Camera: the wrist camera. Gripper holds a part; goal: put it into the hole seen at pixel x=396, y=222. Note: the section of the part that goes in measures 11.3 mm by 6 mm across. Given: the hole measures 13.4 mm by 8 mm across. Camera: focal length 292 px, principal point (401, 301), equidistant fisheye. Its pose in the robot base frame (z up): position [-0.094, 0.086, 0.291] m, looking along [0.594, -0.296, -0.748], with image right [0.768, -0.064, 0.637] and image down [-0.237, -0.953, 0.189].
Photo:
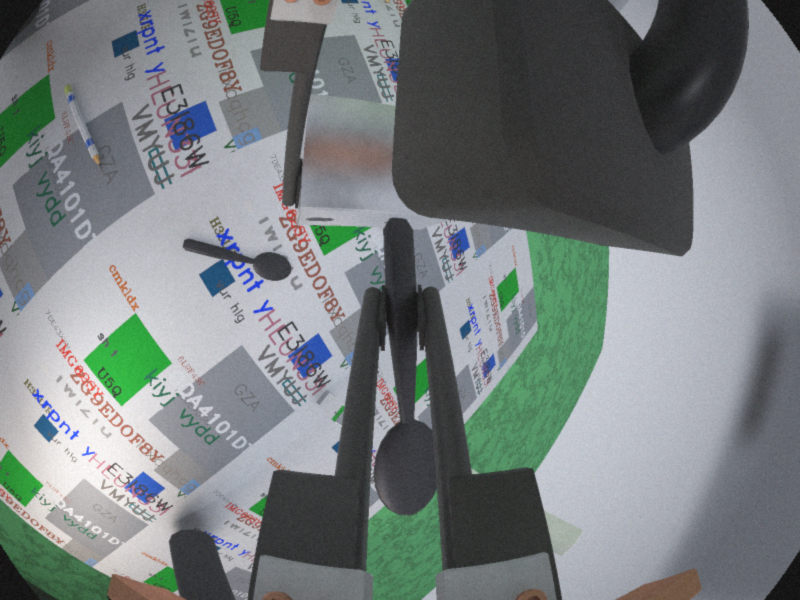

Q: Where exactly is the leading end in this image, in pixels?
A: (397, 219)

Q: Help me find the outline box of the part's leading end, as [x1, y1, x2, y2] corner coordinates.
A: [388, 217, 406, 221]

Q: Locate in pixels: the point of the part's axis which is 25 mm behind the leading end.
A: (401, 287)

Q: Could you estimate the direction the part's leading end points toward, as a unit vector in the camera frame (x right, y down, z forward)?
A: [-0.05, -0.99, 0.09]

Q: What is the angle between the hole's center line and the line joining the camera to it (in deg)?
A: 79.0

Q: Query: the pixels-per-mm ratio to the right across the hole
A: 2.0

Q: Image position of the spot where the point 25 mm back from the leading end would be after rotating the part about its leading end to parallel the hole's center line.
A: (398, 287)

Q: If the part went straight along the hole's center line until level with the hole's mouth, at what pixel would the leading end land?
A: (397, 202)

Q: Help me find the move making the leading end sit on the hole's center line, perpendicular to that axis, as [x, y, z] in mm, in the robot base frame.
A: [23.8, -8.9, -31.1]

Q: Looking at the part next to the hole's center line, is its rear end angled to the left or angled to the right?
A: Right

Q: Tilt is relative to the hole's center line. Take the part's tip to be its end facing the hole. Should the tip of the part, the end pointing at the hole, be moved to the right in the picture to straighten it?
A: Yes

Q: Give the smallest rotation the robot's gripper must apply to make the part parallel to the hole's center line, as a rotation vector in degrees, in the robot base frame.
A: [9, -1, 5]

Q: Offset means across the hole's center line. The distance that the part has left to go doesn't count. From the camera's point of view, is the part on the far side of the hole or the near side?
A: The near side

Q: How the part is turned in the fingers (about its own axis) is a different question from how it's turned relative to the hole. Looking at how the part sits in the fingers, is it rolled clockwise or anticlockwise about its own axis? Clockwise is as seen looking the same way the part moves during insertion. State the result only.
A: Clockwise

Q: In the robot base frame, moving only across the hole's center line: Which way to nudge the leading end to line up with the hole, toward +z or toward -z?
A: -z

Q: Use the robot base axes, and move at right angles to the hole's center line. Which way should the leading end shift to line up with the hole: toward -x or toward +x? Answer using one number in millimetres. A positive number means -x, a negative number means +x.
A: -24

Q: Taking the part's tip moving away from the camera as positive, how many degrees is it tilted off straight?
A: 9.8°
